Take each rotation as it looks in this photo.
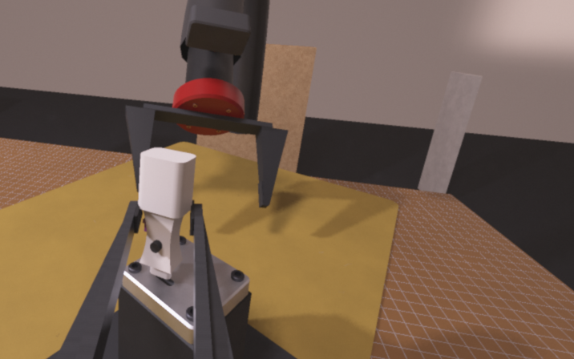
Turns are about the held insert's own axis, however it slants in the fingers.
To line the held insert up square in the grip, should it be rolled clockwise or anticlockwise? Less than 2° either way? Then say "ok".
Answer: anticlockwise
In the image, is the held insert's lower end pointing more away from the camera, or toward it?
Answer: away
